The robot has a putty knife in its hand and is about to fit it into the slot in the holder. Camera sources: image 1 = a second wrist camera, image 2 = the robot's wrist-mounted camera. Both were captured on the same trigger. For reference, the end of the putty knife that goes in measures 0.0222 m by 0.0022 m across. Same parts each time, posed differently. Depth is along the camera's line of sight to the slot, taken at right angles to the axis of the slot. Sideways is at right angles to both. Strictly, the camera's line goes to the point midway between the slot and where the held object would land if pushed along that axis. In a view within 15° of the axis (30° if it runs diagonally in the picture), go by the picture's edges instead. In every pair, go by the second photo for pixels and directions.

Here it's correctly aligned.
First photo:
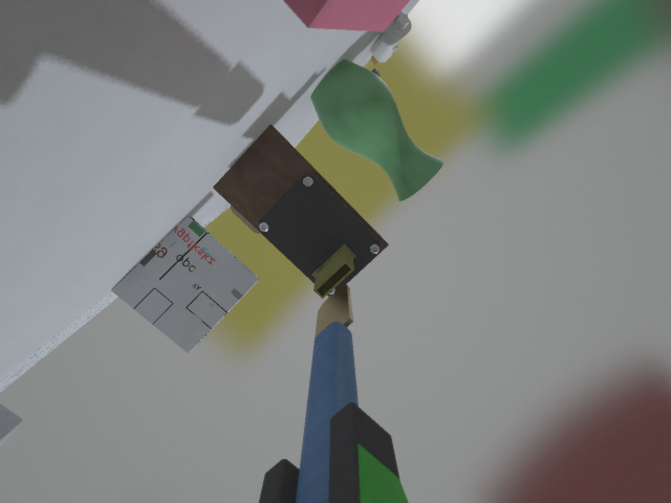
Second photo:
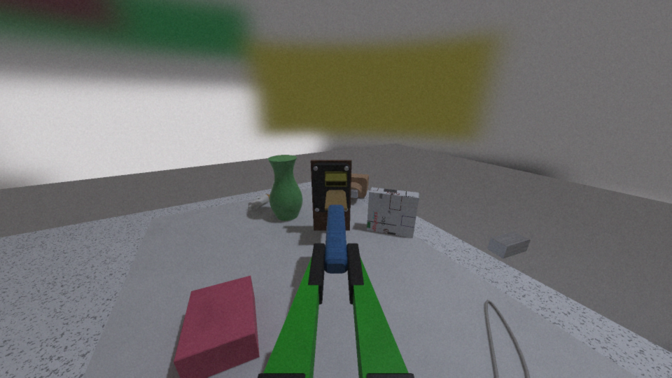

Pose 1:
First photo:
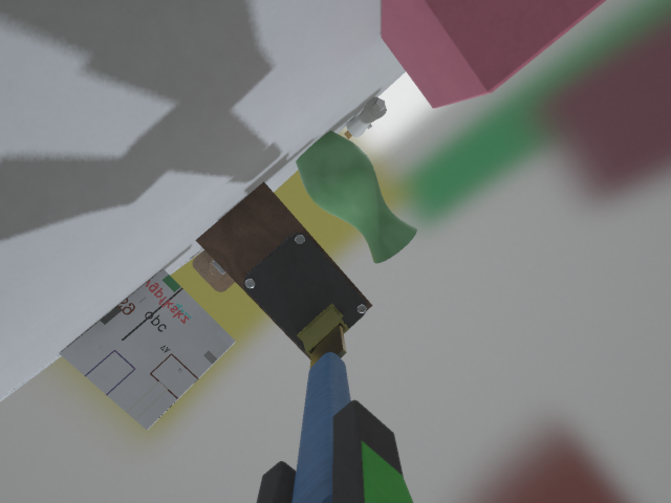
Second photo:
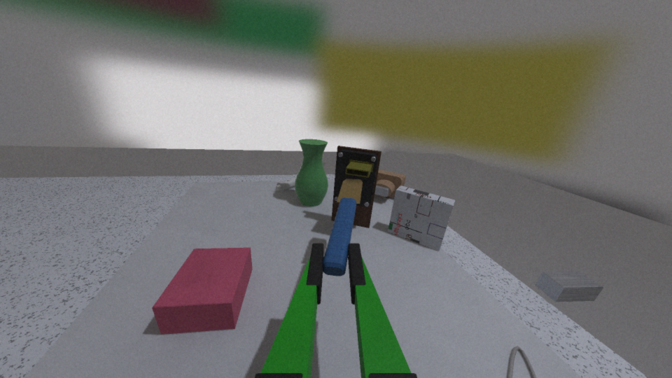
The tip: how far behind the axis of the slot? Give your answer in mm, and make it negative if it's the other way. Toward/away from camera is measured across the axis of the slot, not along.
+5.9

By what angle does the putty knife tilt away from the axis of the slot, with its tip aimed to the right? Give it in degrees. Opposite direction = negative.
-7.8

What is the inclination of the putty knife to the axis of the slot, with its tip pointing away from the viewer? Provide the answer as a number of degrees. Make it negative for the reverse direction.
-5.3
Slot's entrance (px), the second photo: [357, 172]
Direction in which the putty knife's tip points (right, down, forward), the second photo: [0.17, -0.49, 0.86]
